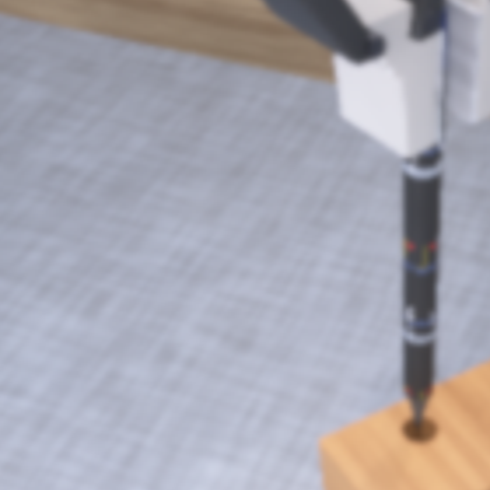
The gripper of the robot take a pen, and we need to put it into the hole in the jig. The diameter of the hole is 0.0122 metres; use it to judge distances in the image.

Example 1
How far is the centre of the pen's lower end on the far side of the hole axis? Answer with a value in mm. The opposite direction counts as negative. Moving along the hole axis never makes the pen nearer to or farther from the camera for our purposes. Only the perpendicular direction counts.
+0.2
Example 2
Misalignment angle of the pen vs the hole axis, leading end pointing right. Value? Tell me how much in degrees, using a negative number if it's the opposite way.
0
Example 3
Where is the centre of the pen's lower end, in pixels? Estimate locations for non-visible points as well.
(417, 428)
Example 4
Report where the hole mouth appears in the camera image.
(420, 429)
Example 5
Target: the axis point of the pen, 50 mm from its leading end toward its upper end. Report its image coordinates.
(420, 308)
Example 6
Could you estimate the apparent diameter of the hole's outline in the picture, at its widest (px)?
37 px
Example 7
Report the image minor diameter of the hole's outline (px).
28 px
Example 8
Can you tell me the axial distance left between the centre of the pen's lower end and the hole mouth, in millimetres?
0.2 mm
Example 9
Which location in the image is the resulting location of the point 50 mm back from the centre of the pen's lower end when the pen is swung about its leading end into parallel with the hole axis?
(420, 308)
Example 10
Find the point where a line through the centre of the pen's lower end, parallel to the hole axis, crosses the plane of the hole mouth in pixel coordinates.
(417, 429)
